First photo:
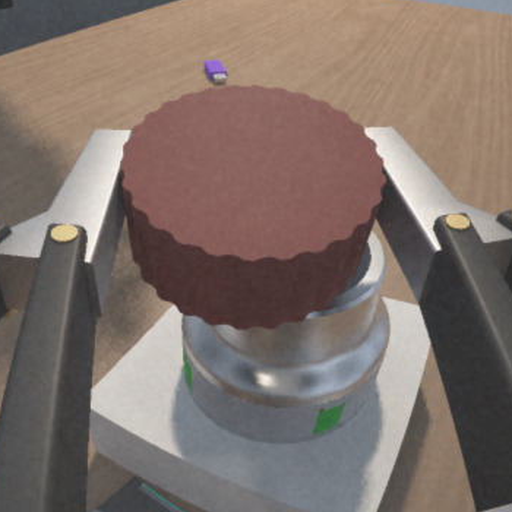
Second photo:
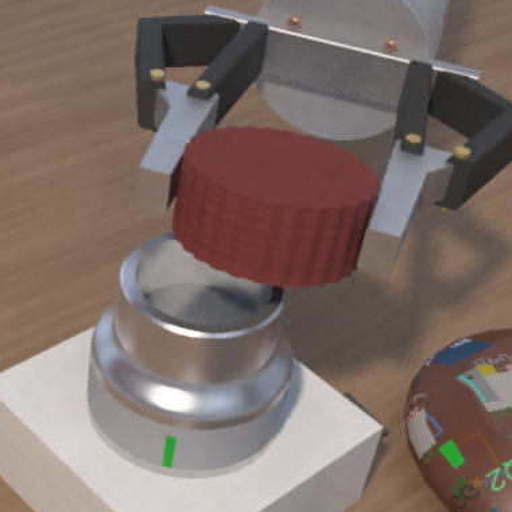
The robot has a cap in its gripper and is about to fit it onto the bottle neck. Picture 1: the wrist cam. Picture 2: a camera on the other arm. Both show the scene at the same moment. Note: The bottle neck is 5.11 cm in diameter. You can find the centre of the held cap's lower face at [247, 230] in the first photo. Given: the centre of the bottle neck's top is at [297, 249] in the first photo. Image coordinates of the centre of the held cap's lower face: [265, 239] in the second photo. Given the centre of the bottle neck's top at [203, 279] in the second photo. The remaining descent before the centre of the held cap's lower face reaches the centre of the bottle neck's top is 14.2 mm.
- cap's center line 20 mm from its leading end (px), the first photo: [252, 170]
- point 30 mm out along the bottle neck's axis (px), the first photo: [307, 156]
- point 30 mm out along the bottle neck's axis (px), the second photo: [216, 198]
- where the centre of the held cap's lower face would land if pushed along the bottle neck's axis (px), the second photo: [258, 276]
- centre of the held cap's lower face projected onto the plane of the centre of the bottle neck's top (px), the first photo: [244, 272]

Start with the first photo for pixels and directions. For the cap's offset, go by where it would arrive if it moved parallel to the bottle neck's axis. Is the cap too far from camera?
No

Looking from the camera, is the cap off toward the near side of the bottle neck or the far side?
Near side

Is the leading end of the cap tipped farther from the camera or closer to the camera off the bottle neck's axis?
farther

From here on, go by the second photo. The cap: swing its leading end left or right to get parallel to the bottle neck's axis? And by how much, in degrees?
right, 1.2 degrees

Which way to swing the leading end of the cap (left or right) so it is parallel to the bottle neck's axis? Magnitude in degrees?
right, 1.2 degrees

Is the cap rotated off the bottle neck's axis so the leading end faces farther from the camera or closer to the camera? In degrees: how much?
closer, 10.7 degrees

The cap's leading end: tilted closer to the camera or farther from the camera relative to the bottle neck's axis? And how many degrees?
closer, 10.7 degrees
